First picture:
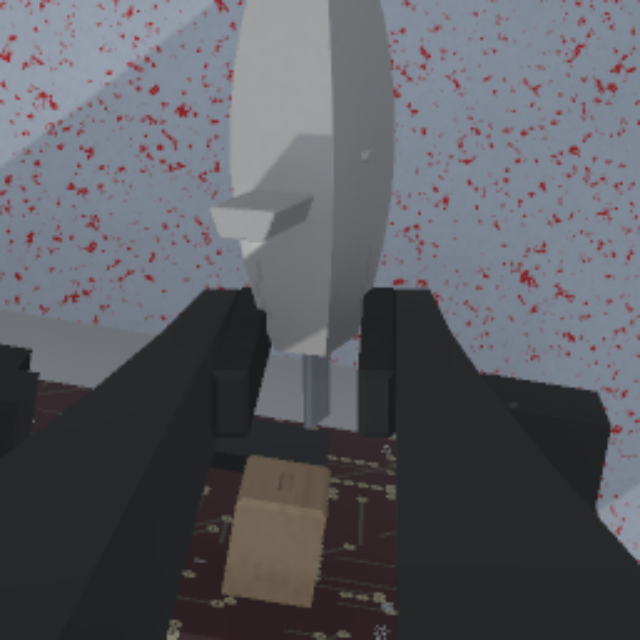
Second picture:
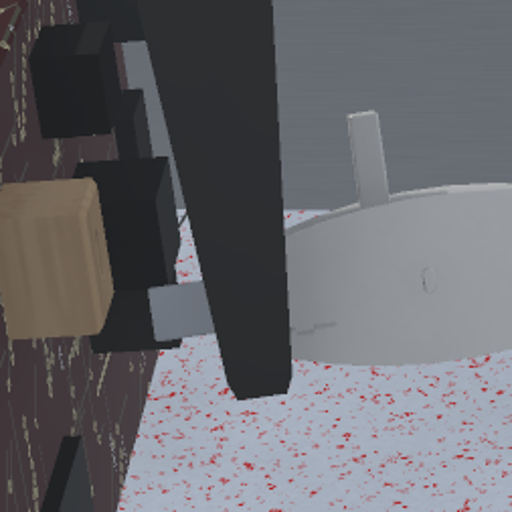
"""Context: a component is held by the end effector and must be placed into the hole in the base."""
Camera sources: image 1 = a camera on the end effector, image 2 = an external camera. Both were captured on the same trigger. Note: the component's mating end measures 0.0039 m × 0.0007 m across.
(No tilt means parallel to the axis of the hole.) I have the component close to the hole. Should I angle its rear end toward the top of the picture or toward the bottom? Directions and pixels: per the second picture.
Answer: Bottom
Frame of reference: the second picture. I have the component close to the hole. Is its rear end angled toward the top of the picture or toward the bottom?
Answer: Top
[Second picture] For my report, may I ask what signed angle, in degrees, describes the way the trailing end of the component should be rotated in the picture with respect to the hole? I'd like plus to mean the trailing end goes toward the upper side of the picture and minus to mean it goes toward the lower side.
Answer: -4°
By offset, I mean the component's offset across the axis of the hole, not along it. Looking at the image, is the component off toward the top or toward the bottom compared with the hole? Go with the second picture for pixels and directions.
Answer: It's off toward the bottom of the image.
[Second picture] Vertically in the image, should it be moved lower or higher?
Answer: Higher
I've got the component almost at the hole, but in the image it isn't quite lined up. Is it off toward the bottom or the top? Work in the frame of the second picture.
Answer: bottom
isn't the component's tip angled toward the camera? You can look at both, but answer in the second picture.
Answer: yes
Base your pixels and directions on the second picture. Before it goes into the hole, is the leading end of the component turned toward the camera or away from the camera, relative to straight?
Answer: toward
